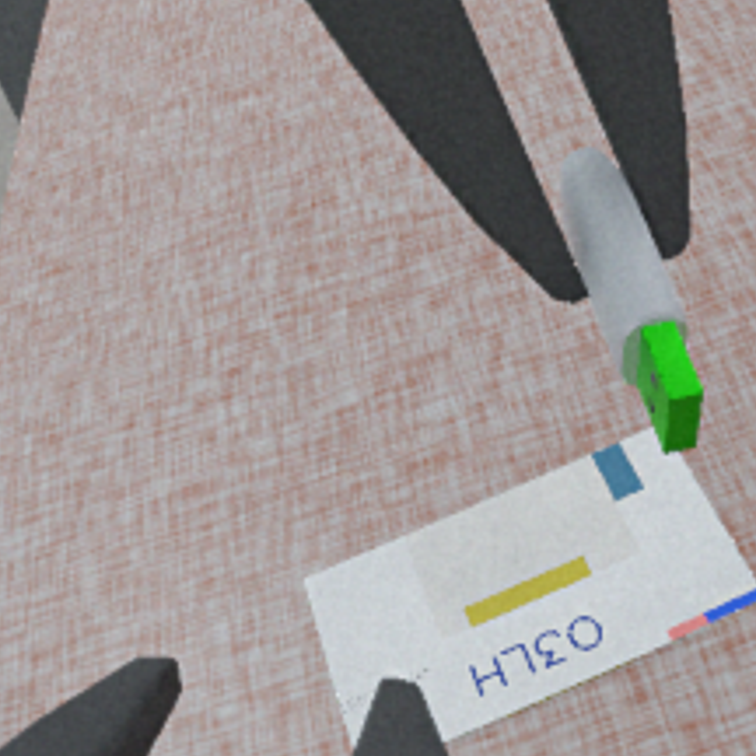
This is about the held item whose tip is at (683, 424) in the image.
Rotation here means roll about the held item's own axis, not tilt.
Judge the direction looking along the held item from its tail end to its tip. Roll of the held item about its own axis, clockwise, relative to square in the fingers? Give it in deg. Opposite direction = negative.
-13
